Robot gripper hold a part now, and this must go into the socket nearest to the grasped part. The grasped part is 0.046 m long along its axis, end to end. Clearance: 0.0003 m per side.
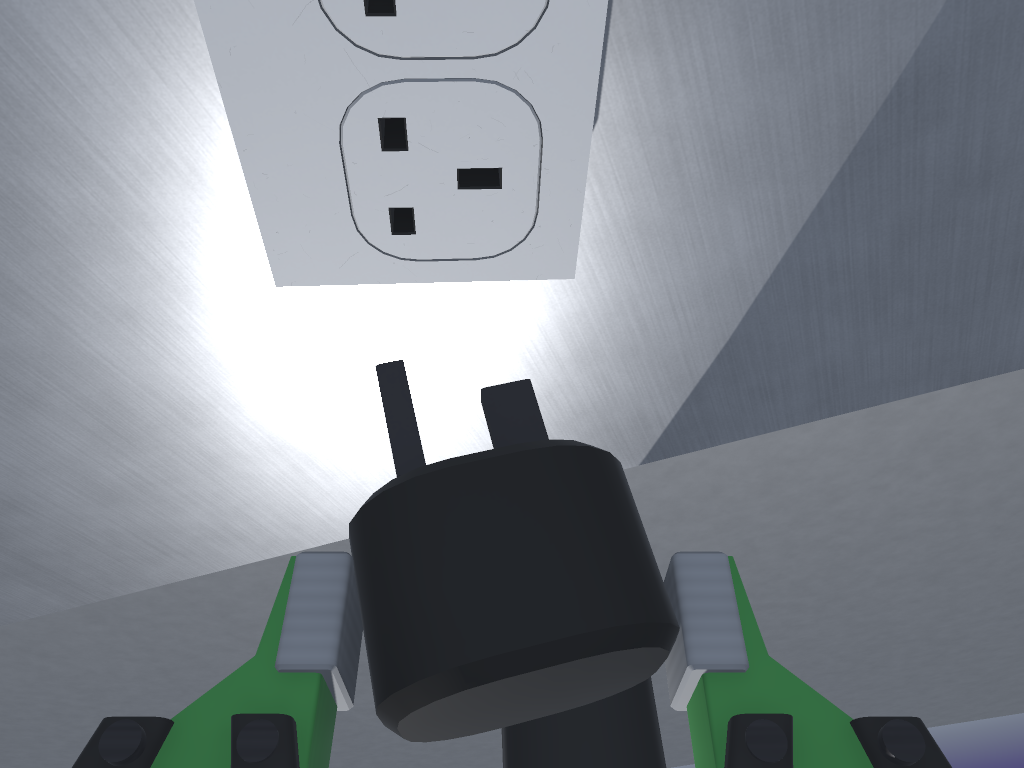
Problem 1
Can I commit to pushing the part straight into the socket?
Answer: No. Tilt the part's rear end 11° left and 6° towards the camera, pivoting on its tip. Move the part 0.17 cm left and 0.49 cm away from the camera. Then push it straight in.
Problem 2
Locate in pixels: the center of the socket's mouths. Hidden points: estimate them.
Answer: (443, 179)
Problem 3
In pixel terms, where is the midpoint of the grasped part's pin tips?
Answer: (458, 397)
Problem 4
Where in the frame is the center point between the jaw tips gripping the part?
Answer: (512, 577)
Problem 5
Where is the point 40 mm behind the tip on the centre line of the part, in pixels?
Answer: (522, 650)
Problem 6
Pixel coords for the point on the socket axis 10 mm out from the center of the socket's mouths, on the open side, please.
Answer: (444, 210)
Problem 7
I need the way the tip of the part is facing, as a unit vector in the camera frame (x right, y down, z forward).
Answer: [-0.24, -0.83, 0.50]
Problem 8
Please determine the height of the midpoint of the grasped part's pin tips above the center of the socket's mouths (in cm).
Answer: 6.14 cm
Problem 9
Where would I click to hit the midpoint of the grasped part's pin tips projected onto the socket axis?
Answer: (448, 416)
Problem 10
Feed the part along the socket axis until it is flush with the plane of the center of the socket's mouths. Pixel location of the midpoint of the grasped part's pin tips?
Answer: (451, 159)
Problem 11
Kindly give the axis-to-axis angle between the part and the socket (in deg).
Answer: 13°
